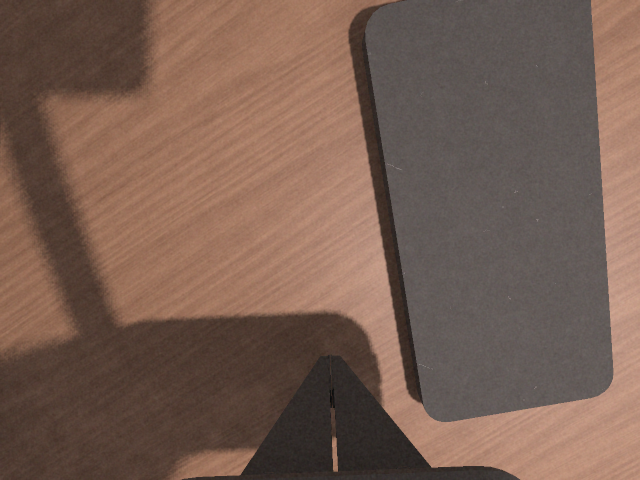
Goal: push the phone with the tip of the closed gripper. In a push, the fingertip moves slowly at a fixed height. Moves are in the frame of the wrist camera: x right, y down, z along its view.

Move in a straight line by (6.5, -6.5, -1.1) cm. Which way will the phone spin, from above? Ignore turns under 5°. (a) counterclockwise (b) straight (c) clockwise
b
